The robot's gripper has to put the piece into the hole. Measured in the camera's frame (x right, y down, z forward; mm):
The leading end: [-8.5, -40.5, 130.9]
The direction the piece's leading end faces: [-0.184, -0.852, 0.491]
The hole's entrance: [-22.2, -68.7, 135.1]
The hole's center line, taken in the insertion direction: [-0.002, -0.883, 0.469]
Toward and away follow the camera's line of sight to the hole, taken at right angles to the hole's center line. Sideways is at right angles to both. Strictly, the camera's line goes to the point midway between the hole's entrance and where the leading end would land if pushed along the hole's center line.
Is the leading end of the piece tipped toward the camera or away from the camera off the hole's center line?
Away

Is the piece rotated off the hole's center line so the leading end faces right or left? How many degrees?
Left, 10°

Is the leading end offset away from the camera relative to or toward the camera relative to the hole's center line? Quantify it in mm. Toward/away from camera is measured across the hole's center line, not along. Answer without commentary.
Away, 7.1 mm

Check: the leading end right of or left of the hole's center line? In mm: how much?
Right, 15.0 mm
